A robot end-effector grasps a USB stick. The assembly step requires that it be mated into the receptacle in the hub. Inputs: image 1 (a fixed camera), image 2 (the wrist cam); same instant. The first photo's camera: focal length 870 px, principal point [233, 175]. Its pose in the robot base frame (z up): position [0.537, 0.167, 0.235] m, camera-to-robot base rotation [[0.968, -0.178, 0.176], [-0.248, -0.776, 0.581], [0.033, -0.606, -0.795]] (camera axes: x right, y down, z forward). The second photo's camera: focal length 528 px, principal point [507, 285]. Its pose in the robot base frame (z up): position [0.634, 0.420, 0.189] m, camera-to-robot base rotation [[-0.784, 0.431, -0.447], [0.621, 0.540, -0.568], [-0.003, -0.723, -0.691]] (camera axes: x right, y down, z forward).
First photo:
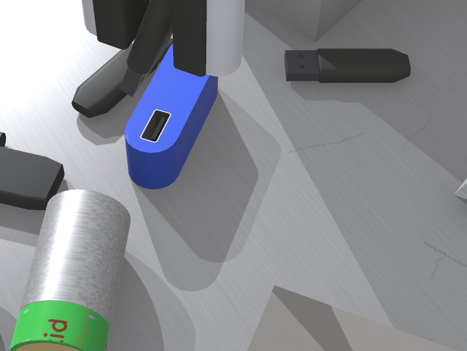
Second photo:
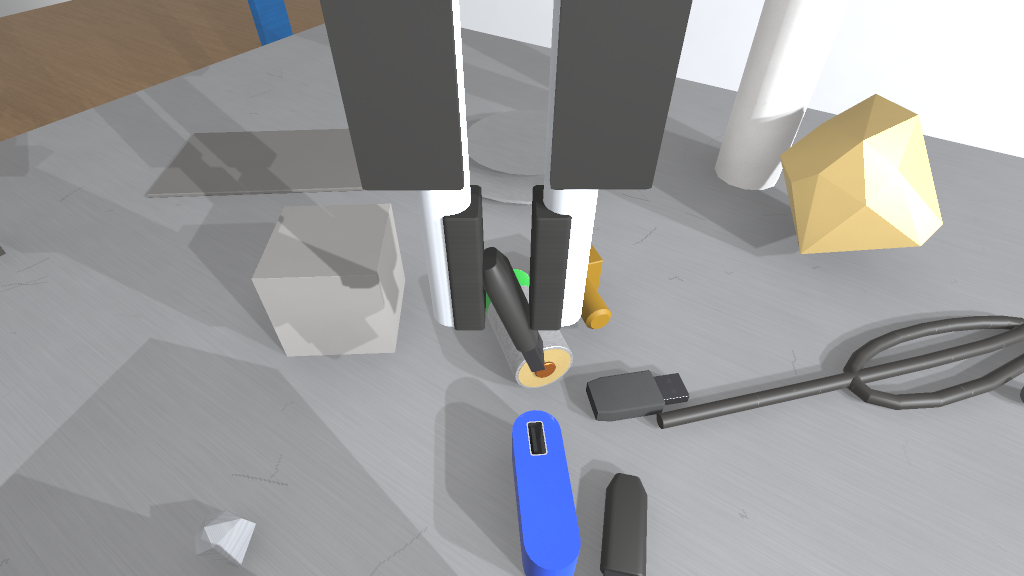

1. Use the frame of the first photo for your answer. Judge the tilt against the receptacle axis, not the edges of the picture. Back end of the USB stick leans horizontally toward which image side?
Right
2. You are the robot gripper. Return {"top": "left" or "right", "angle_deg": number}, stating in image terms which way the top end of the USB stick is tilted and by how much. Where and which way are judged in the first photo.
{"top": "right", "angle_deg": 17}
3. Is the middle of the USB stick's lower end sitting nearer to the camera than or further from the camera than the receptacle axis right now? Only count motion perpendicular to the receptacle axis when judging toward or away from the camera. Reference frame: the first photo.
Nearer
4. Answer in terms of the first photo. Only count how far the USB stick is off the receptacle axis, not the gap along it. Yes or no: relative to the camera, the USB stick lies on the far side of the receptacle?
No
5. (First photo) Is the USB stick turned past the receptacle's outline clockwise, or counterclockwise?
clockwise
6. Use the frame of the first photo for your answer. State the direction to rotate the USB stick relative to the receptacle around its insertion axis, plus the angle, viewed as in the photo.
counterclockwise, 5°
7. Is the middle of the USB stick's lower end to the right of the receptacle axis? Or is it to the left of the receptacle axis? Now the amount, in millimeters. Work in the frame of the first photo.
5.3 mm left
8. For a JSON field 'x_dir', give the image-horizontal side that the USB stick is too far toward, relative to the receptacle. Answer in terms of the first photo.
left
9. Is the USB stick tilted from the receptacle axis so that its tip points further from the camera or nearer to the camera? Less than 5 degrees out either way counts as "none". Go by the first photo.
Further
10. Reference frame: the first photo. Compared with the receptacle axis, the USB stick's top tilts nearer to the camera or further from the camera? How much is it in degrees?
9 degrees nearer
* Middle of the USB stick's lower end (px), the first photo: [135, 79]
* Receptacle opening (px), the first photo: [155, 125]
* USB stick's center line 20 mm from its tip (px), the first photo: [153, 38]
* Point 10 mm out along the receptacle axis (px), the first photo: [154, 105]
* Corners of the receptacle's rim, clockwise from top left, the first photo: [155, 109], [170, 114], [155, 142], [140, 137]
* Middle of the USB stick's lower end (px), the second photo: [537, 356]
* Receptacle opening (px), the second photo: [536, 437]
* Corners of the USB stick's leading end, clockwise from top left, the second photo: [530, 344], [543, 341], [545, 370], [531, 372]
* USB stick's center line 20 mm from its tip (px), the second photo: [518, 318]
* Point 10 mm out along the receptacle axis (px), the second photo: [537, 422]
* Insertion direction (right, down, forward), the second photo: [0.00, 0.72, 0.69]
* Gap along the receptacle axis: 32.2 mm
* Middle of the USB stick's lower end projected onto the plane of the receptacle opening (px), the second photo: [534, 411]
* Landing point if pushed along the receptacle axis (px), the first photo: [141, 150]
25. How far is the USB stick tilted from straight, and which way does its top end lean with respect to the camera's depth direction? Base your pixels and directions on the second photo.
3 degrees, top end toward the camera
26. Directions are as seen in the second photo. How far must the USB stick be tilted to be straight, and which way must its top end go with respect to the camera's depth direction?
3 degrees, top end away from the camera
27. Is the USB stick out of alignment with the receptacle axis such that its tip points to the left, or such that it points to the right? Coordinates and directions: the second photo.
Right
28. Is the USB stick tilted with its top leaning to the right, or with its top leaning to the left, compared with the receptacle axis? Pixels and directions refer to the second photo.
Left
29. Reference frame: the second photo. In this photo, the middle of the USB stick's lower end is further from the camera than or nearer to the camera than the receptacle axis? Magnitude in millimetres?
11.0 mm further
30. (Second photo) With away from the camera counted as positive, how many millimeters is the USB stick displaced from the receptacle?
11.0 mm
